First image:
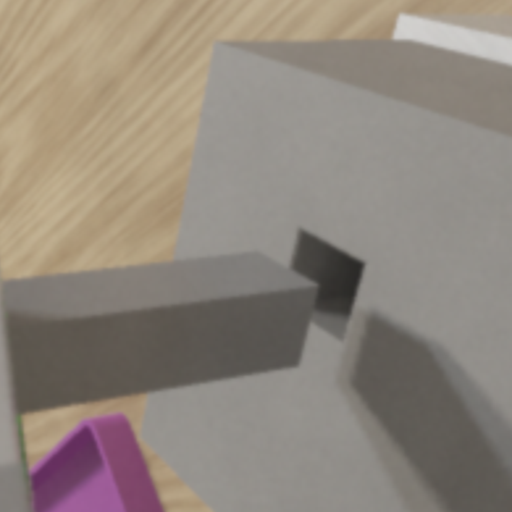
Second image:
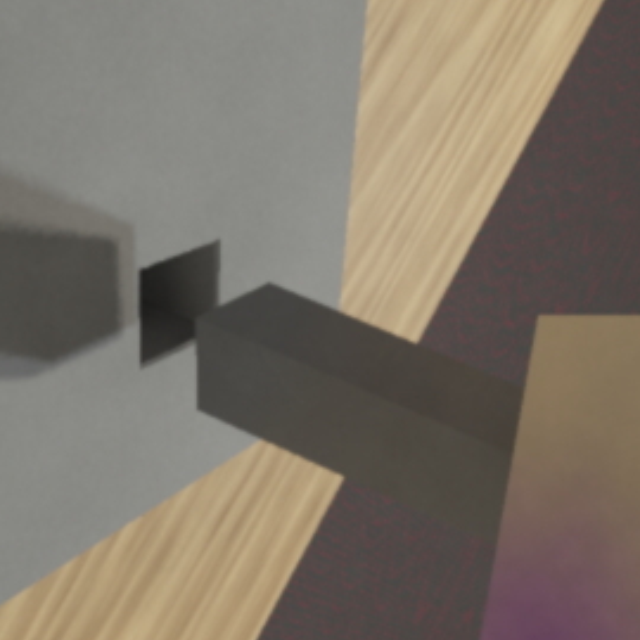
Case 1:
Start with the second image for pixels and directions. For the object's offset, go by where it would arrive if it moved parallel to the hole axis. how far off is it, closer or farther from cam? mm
closer, 3.8 mm
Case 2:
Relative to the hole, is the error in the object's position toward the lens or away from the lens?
Toward the lens
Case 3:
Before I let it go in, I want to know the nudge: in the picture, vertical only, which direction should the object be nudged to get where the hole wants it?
Up
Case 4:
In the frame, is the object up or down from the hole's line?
It's down from the line in the frame.
